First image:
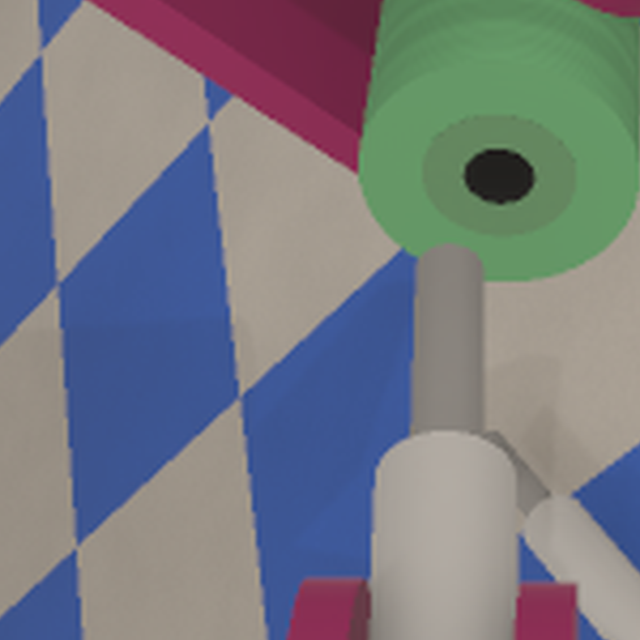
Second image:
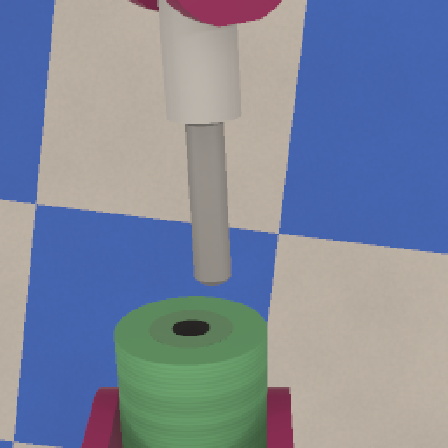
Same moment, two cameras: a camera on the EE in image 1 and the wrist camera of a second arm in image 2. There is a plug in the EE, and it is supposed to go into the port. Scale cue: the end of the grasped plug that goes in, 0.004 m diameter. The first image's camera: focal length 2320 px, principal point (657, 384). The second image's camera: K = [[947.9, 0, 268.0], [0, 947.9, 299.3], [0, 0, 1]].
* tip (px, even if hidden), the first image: (449, 263)
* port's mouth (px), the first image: (499, 176)
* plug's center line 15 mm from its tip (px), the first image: (446, 441)
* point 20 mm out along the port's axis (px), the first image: (479, 404)
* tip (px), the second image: (213, 280)
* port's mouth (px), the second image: (191, 328)
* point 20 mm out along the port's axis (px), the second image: (184, 156)
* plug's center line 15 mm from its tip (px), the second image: (205, 145)
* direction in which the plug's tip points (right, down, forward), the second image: [0.03, 0.93, 0.38]
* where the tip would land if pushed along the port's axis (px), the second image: (214, 333)
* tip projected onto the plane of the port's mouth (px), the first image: (457, 194)

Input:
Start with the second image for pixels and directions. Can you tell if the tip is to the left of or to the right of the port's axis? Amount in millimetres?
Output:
2.6 mm right

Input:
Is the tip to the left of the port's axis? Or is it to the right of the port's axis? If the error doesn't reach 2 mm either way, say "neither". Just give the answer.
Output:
right

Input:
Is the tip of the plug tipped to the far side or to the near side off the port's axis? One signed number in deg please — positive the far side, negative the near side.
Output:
-3

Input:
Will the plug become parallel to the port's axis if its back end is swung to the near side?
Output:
yes

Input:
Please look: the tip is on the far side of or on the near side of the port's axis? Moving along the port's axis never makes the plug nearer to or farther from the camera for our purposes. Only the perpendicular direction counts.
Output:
near side

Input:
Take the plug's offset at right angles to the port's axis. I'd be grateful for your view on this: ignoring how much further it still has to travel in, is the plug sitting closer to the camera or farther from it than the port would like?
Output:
closer

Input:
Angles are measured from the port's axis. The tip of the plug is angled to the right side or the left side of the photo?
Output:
It is angled to the right side.

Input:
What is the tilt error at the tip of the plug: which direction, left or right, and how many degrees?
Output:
Right, 2°
